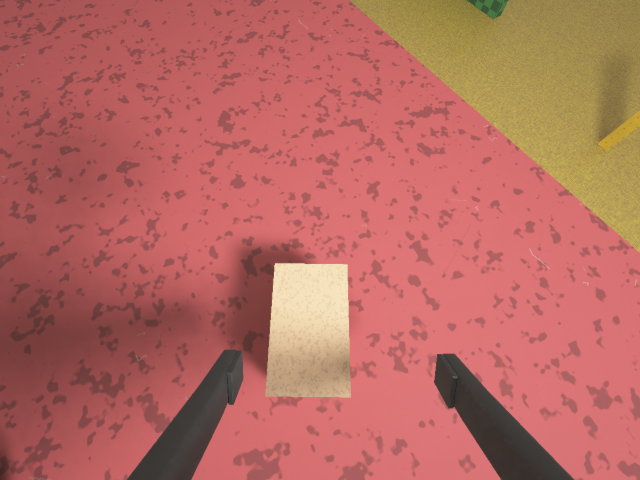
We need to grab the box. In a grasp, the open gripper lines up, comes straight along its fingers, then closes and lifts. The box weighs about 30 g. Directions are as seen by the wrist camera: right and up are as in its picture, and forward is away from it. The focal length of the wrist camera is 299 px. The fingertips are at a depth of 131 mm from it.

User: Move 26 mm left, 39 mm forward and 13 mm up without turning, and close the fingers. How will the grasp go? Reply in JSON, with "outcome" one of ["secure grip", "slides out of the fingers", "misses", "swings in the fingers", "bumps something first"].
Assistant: {"outcome": "secure grip"}

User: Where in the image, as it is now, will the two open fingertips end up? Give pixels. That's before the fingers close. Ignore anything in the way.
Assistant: (214, 313) and (362, 316)
